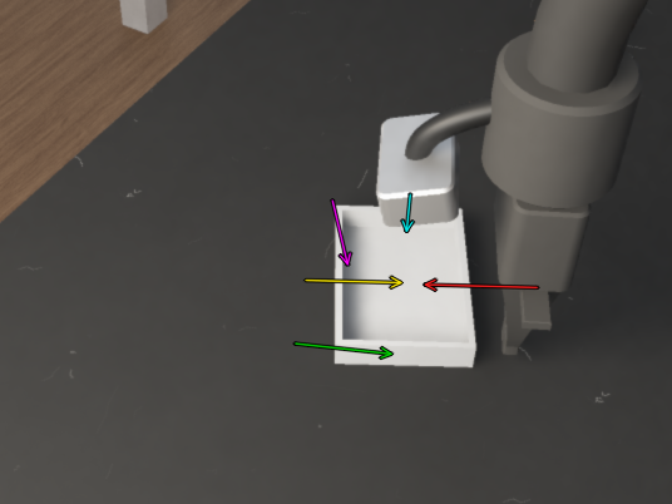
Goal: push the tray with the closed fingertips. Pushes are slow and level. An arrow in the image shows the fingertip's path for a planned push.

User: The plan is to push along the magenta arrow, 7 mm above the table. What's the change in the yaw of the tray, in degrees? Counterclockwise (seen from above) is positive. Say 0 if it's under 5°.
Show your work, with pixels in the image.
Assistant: The push goes from (332, 200) to (347, 264).
In the image, it goes mostly down.
The center of mass is at (400, 286).
The push's line passes left of the center of mass.
Pushing down, left of the center of mass, turns it counterclockwise.
Answer: 21
